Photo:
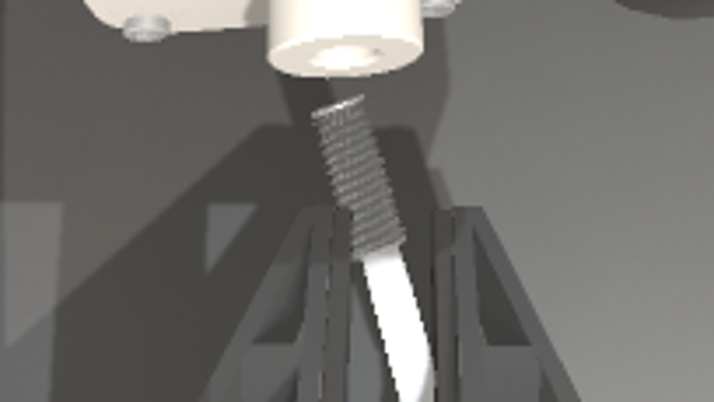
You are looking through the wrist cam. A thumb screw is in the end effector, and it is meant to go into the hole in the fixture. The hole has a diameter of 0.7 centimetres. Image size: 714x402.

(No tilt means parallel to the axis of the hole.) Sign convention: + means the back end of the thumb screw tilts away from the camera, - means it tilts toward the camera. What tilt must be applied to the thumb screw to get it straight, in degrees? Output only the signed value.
-16

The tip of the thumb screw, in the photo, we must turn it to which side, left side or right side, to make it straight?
right

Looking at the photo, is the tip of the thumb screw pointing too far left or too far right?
It's pointing too far left.

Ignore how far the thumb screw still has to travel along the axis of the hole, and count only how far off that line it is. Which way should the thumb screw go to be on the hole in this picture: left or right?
right

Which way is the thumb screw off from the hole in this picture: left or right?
left

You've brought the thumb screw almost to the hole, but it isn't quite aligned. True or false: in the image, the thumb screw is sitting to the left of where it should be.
True
